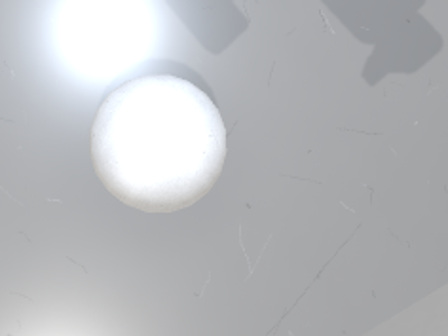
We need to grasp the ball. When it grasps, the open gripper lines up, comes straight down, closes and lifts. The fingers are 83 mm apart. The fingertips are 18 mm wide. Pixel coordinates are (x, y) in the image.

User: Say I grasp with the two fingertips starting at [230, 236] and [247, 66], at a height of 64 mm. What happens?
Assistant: The fingers miss it, and close on air.
